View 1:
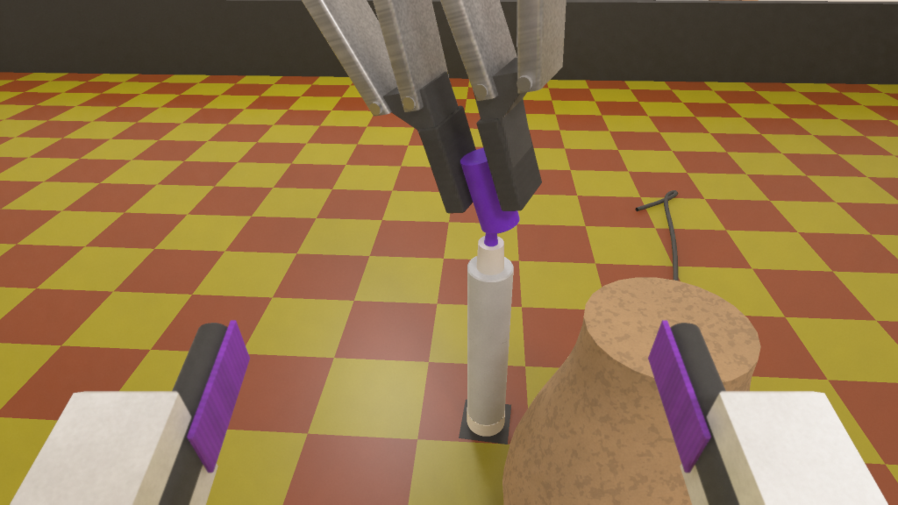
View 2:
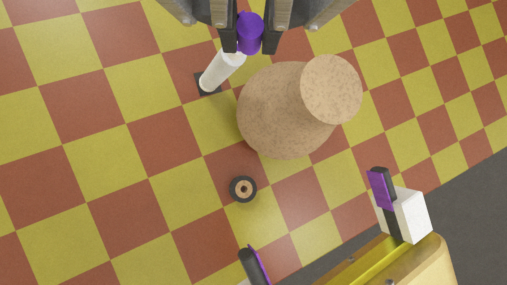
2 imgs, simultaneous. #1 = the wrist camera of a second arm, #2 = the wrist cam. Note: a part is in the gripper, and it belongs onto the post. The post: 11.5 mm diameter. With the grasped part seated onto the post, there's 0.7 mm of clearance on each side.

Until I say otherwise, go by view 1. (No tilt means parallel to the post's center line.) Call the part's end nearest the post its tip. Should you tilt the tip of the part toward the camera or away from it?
away

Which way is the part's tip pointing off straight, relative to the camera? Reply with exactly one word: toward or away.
toward

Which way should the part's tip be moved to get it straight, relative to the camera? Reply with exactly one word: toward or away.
away

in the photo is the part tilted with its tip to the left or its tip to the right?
right

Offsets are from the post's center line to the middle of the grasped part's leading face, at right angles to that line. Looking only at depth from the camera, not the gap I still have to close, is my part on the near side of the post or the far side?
It's on the near side.

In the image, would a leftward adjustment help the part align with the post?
Yes

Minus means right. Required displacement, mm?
3.5 mm

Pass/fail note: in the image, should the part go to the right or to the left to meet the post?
To the left
